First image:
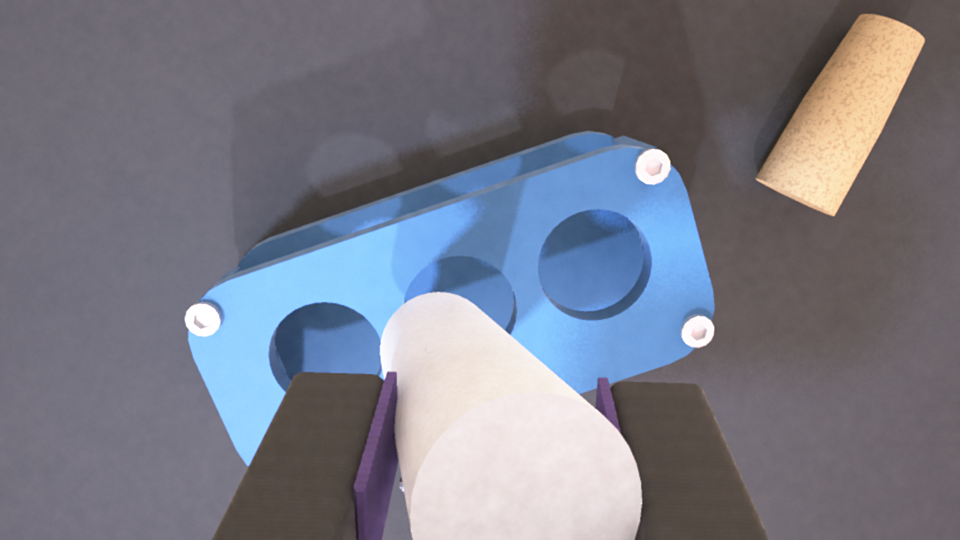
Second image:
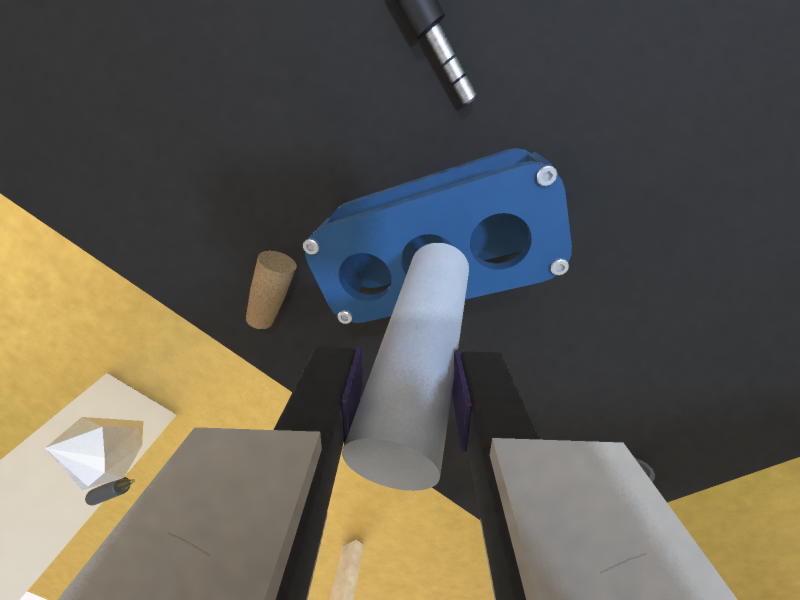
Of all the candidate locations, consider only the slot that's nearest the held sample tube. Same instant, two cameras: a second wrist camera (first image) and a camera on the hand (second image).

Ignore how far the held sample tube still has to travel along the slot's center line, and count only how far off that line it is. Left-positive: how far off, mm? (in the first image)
5 mm
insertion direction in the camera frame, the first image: [-0.06, -0.25, 0.97]
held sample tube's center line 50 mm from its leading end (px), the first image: (481, 424)
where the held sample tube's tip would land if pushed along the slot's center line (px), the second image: (440, 254)
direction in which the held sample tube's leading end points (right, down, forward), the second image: [0.22, -0.63, 0.75]
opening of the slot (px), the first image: (460, 311)
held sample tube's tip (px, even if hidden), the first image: (437, 348)
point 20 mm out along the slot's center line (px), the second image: (426, 284)

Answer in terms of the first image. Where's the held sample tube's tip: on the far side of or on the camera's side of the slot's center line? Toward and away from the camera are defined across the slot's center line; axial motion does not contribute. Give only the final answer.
far side

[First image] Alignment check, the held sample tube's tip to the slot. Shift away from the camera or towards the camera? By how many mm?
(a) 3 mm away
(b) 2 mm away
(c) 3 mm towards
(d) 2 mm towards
c
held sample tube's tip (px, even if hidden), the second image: (440, 266)
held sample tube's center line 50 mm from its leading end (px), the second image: (413, 370)
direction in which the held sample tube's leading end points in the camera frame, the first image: [-0.16, -0.09, 0.98]
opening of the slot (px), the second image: (429, 261)

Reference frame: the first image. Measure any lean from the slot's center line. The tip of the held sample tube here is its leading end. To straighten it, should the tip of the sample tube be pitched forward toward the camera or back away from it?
The tip should be pitched forward toward the camera.
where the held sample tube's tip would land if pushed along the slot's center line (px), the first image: (437, 327)

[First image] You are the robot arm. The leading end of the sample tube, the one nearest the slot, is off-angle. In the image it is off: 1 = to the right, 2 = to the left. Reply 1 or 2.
2

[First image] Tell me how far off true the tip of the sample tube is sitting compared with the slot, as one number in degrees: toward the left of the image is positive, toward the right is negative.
7°
